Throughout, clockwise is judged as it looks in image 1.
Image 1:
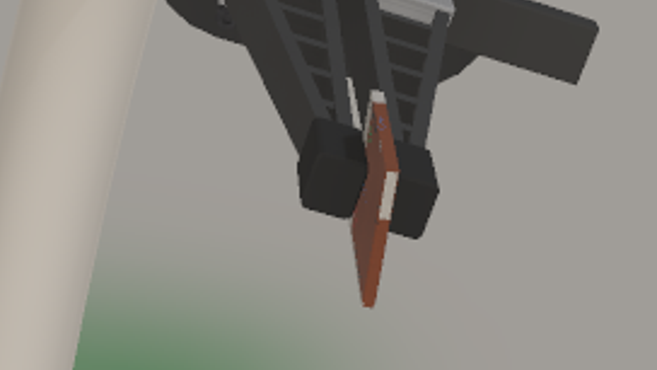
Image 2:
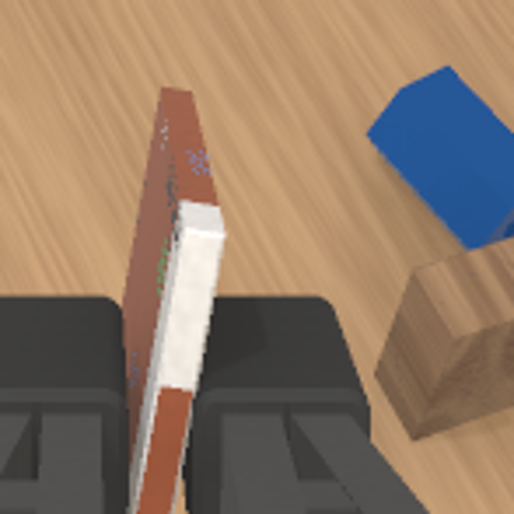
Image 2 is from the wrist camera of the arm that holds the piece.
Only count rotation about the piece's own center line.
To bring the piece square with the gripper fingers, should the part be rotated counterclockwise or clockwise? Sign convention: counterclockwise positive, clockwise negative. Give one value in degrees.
-10
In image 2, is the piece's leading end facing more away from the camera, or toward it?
Away
